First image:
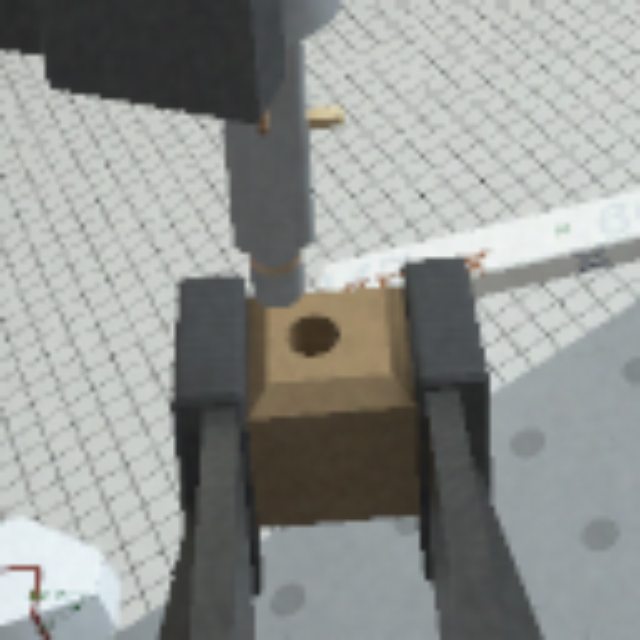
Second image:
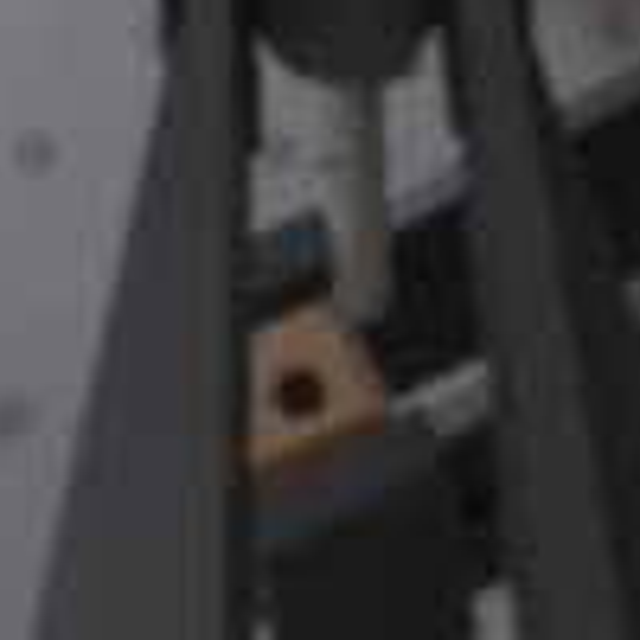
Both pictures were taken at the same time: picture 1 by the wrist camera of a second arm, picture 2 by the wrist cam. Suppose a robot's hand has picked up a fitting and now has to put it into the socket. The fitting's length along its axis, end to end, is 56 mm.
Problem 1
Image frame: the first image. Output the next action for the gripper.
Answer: Move the fitting 2.7 mm to the right and 5.3 mm away from the viewer. Then guide it straight in.
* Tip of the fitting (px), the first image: (278, 289)
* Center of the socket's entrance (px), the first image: (313, 335)
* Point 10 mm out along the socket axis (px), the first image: (307, 252)
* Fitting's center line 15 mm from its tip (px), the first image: (267, 150)
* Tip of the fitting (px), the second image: (364, 296)
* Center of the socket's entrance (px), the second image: (299, 392)
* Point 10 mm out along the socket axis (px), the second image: (292, 307)
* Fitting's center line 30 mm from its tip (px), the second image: (347, 15)
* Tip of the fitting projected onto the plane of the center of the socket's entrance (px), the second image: (370, 391)
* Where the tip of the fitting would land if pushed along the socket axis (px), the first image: (286, 384)
